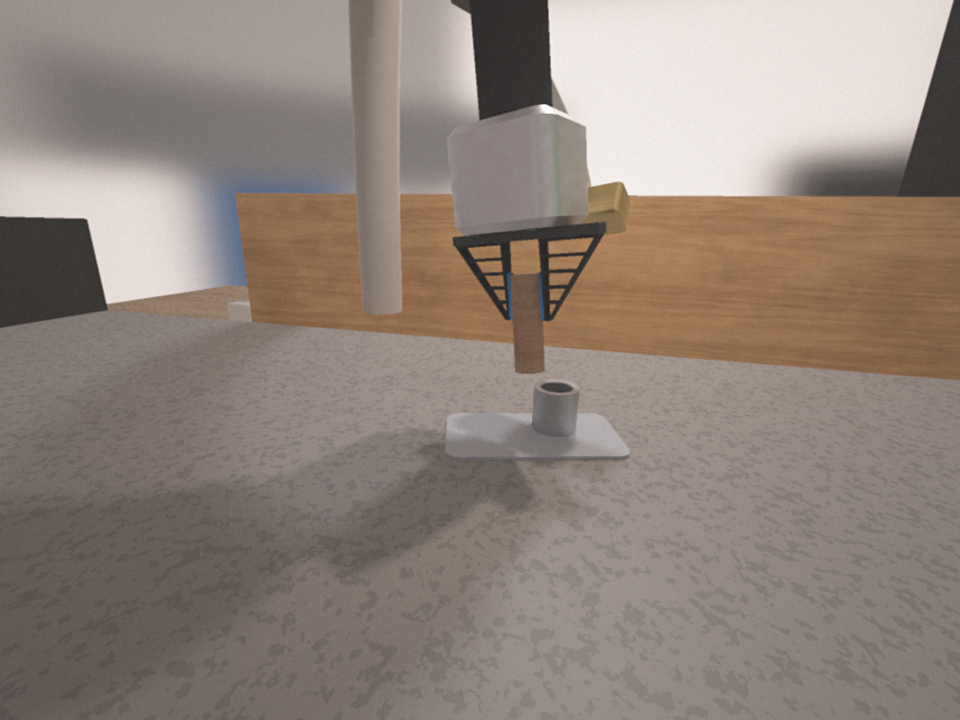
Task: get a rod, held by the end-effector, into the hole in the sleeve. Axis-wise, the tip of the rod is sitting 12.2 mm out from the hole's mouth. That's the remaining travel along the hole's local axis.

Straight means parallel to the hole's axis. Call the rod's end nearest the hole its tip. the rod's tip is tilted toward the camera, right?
yes
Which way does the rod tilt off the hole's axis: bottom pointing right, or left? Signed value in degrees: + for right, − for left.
6
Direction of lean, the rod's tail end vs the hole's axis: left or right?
Left
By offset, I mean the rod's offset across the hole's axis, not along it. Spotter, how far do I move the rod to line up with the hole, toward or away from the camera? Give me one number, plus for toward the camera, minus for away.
-7.3 mm
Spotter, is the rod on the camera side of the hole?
Yes
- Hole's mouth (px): [556, 386]
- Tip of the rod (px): [529, 370]
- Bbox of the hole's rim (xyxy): [541, 381, 572, 392]
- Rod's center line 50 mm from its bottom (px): [526, 290]
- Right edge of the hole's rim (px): [572, 388]
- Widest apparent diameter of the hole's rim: 32 px
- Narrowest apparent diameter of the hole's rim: 11 px
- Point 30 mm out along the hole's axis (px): [560, 341]
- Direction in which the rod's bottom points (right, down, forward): [0.06, 0.98, 0.21]
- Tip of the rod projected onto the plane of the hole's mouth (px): [528, 388]
